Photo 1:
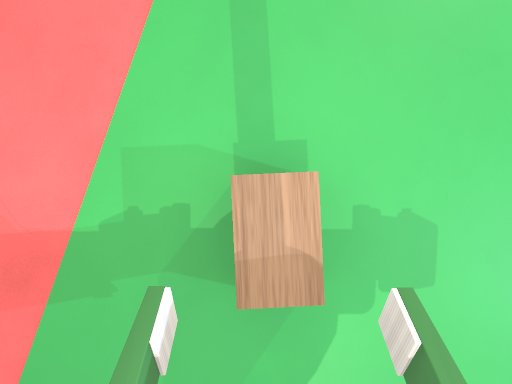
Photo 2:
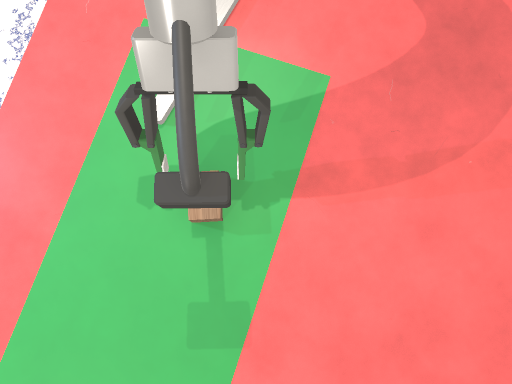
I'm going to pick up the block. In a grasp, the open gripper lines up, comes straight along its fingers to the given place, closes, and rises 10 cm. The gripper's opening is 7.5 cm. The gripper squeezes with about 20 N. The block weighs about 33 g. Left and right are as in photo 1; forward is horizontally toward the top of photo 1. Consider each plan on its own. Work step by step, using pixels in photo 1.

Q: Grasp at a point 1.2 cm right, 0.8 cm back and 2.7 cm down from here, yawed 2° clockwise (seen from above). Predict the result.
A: Open fingertips: [216, 296] and [383, 302]
Their height above the table: 1.4 cm
Way in: clear.
The fingers overlap it by 1.2 cm from their tips.
They meet a corner or a slope.
That's too steep for friction to hold.
Answer: It slips out as the fingers close.

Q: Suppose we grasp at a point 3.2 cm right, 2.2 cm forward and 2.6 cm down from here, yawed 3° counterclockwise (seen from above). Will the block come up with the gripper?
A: Open fingertips: [262, 236] and [430, 228]
Their height above the table: 1.5 cm
Way in: a finger hits the block at [260, 296].
Answer: No.

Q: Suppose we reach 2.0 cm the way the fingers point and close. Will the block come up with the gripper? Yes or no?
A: Open fingertips: [184, 261] and [367, 262]
Their height above the table: 2.5 cm
Way in: clear.
The fingers overlap it by 1.2 cm from their tips.
Width at the pads: 3.5 cm
Once gripped, the pads press on it head-on.
Weight: about 33 g
Center of mass: [275, 235]
The pads can hold that.
Answer: Yes

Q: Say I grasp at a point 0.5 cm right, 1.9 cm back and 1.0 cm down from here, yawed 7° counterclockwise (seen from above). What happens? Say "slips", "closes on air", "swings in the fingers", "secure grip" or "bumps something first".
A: Open fingertips: [193, 354] and [384, 333]
Their height above the table: 3.2 cm
Way in: clear.
Between the pads: nothing. They close 0.9 cm short of it.
Answer: closes on air
